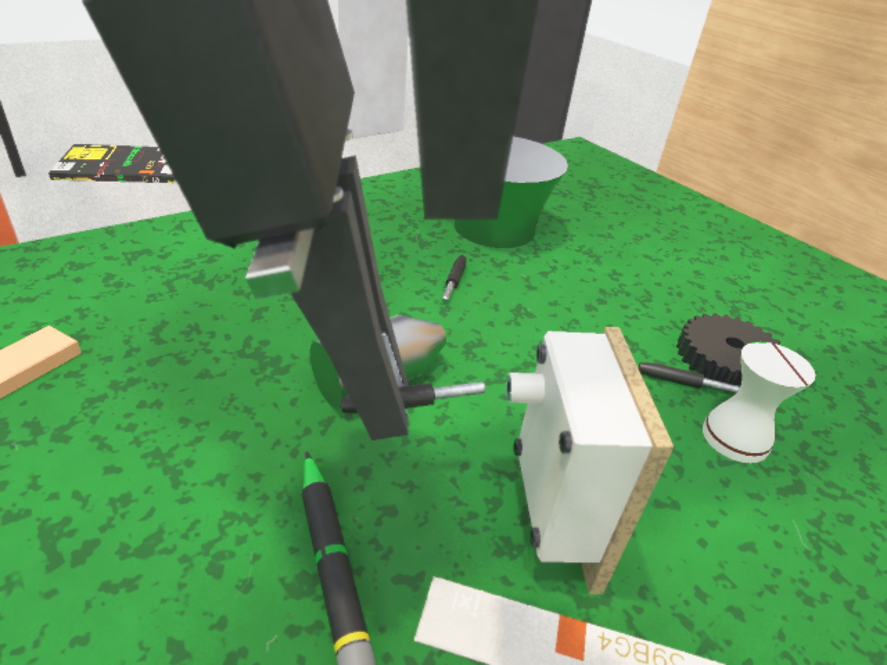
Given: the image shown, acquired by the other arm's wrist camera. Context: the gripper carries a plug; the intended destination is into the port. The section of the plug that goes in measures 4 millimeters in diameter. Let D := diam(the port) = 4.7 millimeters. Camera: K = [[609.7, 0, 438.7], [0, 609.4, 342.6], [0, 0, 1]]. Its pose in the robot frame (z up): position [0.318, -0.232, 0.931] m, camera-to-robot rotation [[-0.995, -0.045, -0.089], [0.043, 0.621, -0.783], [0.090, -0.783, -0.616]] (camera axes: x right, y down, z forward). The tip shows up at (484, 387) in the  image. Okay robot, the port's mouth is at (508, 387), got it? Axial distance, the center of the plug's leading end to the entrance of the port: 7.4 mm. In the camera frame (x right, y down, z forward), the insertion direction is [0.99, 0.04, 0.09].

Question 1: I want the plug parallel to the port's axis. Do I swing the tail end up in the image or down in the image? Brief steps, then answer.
Tip at (484, 387)
30 mm back along its center line: (396, 398)
If it were straight, that would be at (396, 383)
The difference has a component of 14.6 px down in the image
At about 3.01 px/mm, that's 14.6 / 3.01 = 4.9 mm
Its tail end leans asin(4.9 / 30) = 9° that way, so its tip points up in the image
Answer: Up

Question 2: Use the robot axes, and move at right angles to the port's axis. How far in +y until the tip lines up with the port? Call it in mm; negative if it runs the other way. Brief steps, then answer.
Move down in the image ≈ -0.2 mm, along [0.00, 0.67, -0.74]
Move away from the camera ≈ -3.8 mm, along [0.00, -0.74, -0.67]
y: -0.2 × 0.67 + -3.8 × -0.74 = 2.7 mm
Answer: 2.7

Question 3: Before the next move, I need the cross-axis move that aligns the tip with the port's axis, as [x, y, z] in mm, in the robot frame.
[0.0, 2.7, 2.7]

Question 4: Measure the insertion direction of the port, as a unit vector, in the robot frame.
[-1.00, 0.00, 0.00]

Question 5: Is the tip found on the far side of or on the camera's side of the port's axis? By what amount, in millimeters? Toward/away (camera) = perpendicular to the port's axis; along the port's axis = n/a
Hard to tell from this view: probably between 1.0 mm to the camera's side and 9.0 mm to the far side. A closer look or another angle would help.

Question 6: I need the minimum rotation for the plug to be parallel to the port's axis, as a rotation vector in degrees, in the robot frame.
[0, -6, -7]

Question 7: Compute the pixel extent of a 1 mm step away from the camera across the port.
0.6

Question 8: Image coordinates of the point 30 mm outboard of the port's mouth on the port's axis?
(419, 384)

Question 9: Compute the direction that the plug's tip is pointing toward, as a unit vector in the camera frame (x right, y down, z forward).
[0.99, -0.12, 0.13]

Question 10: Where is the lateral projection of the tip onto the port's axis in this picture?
(486, 386)

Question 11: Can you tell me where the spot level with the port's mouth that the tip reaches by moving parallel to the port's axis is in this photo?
(506, 388)
